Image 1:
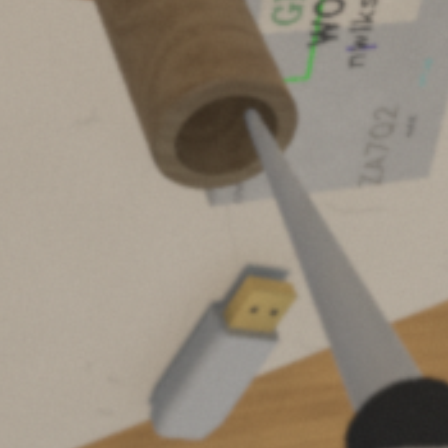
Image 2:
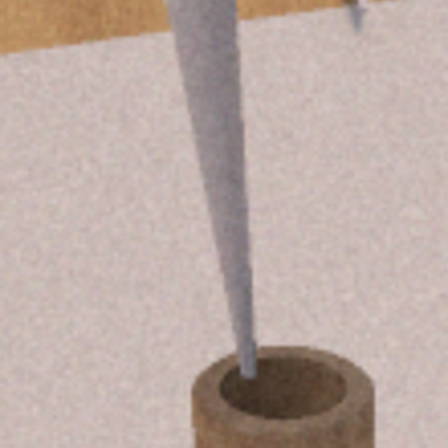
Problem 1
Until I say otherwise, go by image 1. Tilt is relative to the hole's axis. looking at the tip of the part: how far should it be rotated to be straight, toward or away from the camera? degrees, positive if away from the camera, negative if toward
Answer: -5°
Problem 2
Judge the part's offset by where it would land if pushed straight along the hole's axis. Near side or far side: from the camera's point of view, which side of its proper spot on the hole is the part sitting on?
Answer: Near side
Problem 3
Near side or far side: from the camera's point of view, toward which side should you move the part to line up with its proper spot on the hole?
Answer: Far side
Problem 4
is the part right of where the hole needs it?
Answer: yes
